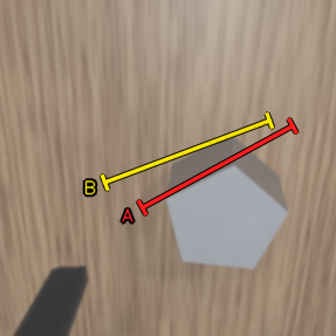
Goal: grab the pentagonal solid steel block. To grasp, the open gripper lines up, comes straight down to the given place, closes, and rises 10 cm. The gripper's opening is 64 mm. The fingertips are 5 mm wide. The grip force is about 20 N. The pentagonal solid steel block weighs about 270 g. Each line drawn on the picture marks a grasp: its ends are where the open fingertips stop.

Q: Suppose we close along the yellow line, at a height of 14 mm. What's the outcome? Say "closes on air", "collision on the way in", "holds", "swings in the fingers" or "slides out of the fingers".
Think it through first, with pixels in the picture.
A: Open fingertips: [104, 182] and [269, 120]
Way in: clear.
Between the pads: nothing. They close 3 mm to the side of it.
Answer: closes on air
